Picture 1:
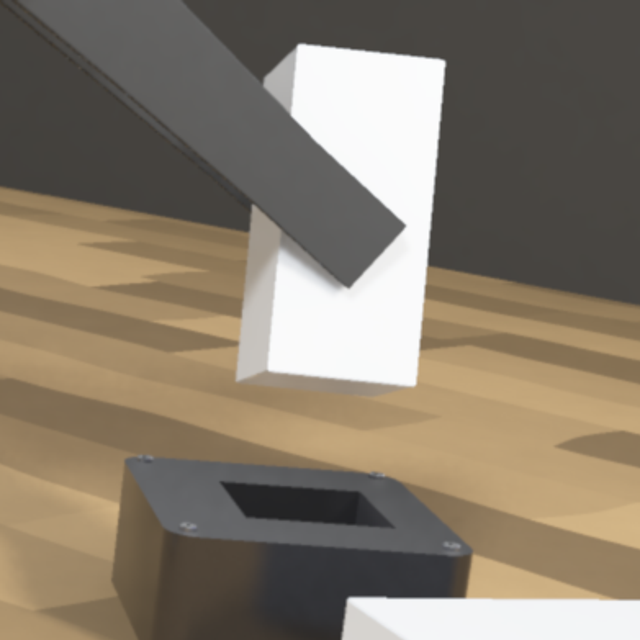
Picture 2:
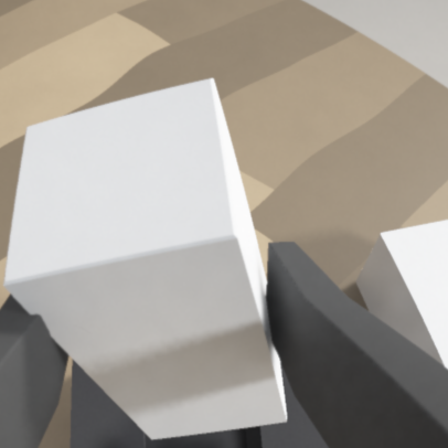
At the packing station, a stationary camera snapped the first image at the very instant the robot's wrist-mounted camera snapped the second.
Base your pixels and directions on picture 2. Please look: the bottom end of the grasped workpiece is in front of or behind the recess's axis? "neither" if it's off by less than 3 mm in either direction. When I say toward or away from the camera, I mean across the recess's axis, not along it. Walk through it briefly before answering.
Picture 2: bottom at (213, 369), recess at (201, 408)
Picture 1: bottom at (322, 384), recess at (304, 504)
Let g be the gap along the axis, d the offset away from picture 2's camera, and s the offset to the right in picture 2
s ≈ 1.4 mm
In picture 2 it looks 10.6 mm out along the axis: 0.34 g + 0.94 d - 0.01 s = 10.6
In picture 1 it looks 28.8 mm out along the axis: 0.97 g - 0.23 s = 28.8
Solving: g = 30.0 mm, d = 0.4 mm
Answer: neither

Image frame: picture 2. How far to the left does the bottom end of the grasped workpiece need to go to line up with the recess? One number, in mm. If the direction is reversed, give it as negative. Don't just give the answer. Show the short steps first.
Bottom at (213, 369), recess at (201, 408)
Gap along the axis ≈ 29.9 mm
Pushed straight in, it lands at (205, 407)
Its miss has a component of 4.6 px to the right
Scale that way ≈ 3.25 px/mm
Offset = 4.6 / 3.25 = 1.4 mm
Answer: 1.4

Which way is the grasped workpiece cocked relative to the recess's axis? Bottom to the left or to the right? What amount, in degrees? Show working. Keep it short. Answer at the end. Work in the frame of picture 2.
Bottom at (213, 369)
50 mm back along its center line: (161, 263)
If it were straight, that would be at (235, 262)
The difference has a component of 72.7 px to the left
At about 5.36 px/mm, that's 72.7 / 5.36 = 13.6 mm
Its back end leans asin(13.6 / 50) = 16° that way, so its bottom points to the right
Answer: right, 16°
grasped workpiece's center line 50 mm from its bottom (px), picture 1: (341, 177)
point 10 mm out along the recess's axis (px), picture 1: (310, 464)
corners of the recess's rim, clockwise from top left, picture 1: (218, 481), (359, 491), (396, 528), (245, 517)
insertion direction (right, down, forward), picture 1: [-0.08, 0.97, 0.23]
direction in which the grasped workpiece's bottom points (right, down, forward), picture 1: [-0.10, 0.99, -0.04]
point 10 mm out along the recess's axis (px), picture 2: (203, 396)
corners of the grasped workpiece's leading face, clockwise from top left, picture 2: (149, 322), (270, 301), (287, 422), (152, 439)
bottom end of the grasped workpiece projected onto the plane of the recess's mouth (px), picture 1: (306, 505)

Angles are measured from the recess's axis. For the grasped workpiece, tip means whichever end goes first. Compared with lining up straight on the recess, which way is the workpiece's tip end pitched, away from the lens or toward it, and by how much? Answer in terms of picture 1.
Toward the lens, 16°

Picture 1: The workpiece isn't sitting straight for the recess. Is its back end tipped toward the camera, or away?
Away

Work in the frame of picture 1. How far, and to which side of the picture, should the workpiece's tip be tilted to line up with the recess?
2° to the left

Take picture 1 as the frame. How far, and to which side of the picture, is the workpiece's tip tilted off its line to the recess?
2° to the right
